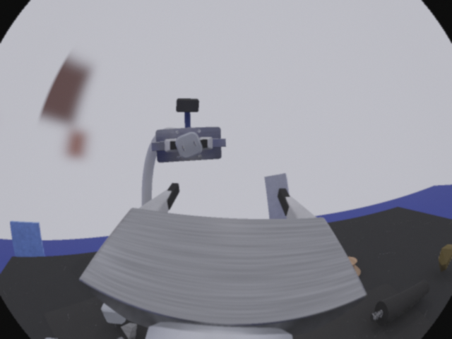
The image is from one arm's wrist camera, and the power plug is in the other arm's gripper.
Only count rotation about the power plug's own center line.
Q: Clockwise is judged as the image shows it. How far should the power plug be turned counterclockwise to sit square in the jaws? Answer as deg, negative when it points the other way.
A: -19

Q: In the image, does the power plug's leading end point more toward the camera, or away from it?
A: toward

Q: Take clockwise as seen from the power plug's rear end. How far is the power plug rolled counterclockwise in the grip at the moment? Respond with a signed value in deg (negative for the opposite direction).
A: -19

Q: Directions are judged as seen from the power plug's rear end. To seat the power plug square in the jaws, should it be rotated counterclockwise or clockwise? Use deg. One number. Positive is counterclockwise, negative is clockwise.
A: 19
